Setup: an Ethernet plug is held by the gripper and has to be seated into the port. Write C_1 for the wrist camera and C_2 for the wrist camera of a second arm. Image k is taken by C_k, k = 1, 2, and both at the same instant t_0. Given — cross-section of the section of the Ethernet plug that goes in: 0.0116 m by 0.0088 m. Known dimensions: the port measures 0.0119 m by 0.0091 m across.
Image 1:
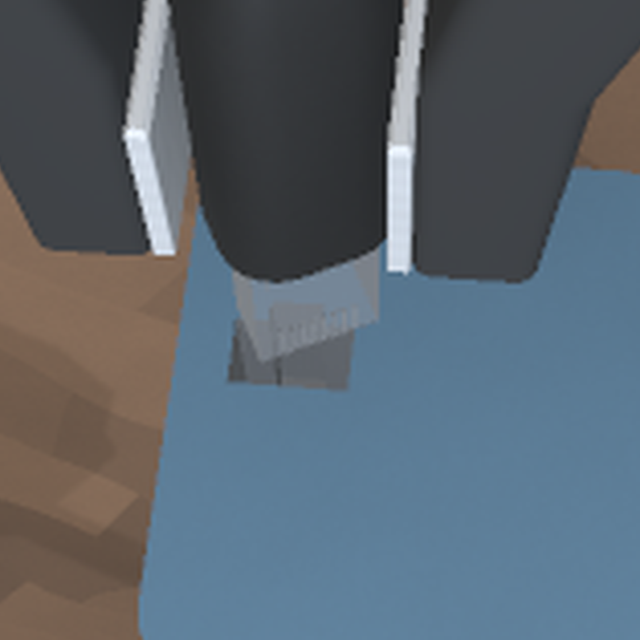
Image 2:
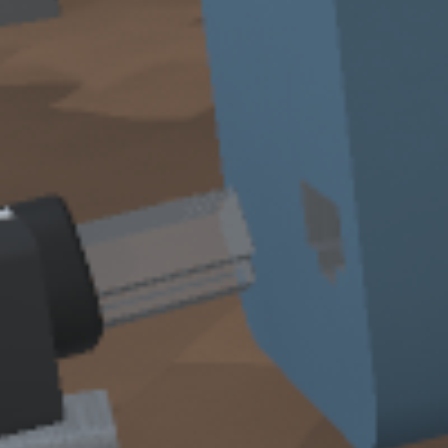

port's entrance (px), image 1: (291,354)
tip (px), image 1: (307,315)
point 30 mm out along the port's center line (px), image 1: (268,160)
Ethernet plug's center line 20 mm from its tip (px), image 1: (296,165)
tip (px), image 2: (236,231)
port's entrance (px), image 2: (322,225)
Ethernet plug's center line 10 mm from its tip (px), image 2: (132,258)
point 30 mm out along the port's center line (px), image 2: (1,283)
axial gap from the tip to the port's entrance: 8.0 mm
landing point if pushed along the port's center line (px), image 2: (315,217)
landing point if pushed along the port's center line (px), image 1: (311,358)
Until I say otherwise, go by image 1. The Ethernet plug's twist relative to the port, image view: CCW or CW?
CCW
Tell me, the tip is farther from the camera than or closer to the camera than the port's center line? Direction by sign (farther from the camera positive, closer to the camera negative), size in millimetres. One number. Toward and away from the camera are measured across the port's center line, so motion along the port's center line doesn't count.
-0.7
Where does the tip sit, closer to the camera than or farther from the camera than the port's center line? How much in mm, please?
0.7 mm closer
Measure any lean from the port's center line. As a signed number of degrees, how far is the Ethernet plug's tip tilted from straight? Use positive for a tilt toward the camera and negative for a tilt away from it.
+4°
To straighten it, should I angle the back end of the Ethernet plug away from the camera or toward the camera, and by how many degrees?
Toward the camera, 4 degrees
